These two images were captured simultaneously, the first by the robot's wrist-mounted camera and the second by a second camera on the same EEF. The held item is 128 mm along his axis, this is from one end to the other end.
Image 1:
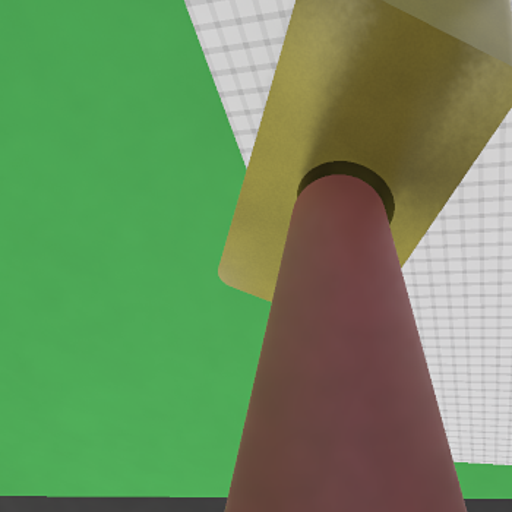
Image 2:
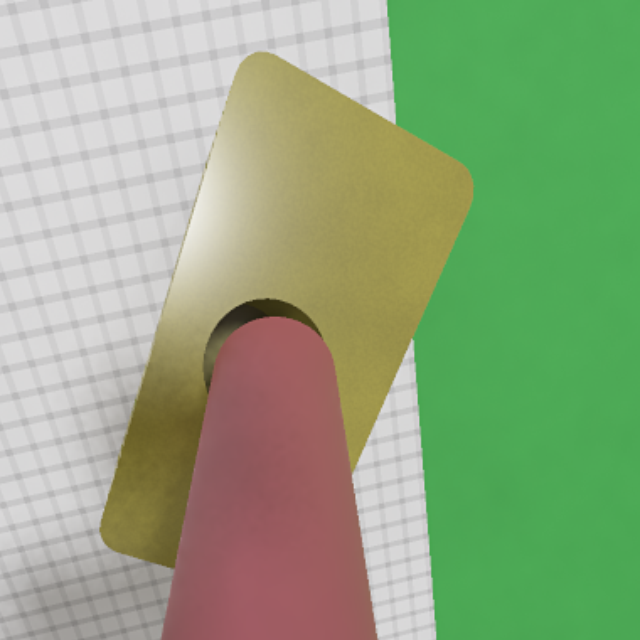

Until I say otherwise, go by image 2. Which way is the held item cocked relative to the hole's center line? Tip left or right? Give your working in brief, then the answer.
Tip at (274, 380)
50 mm back along its center line: (272, 497)
If it were straight, that would be at (326, 408)
The difference has a component of 48.1 px left
At about 5.53 px/mm, that's 48.1 / 5.53 = 8.7 mm
Its tail end leans asin(8.7 / 50) = 10° that way, so its tip points right
So: right
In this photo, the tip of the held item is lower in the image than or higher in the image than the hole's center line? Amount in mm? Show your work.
Tip at (274, 380), hole at (266, 368)
Gap along the axis ≈ 11.6 mm
Pushed straight in, it lands at (266, 376)
Its miss has a component of 7.3 px down in the image
Scale that way ≈ 4.06 px/mm
Offset = 7.3 / 4.06 = 1.8 mm
So: lower, 1.8 mm
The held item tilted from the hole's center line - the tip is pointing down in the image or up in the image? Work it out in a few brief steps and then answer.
Tip at (274, 380)
50 mm back along its center line: (272, 497)
If it were straight, that would be at (326, 408)
The difference has a component of 91.6 px down in the image
At about 5.68 px/mm, that's 91.6 / 5.68 = 16.1 mm
Its tail end leans asin(16.1 / 50) = 19° that way, so its tip points up in the image
So: up
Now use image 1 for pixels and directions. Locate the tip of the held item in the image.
(339, 222)
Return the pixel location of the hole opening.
(345, 204)
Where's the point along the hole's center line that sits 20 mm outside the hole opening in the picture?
(334, 243)
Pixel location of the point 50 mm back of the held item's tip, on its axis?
(340, 294)
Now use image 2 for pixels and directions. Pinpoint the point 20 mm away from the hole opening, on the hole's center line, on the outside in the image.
(280, 375)
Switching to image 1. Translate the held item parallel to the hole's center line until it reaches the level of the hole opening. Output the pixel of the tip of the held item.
(345, 200)
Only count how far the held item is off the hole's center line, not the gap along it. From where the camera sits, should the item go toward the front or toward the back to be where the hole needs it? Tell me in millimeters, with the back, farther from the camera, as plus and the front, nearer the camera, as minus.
+1.8 mm
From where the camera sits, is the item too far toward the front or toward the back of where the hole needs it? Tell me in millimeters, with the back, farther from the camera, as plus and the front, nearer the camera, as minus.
-1.8 mm
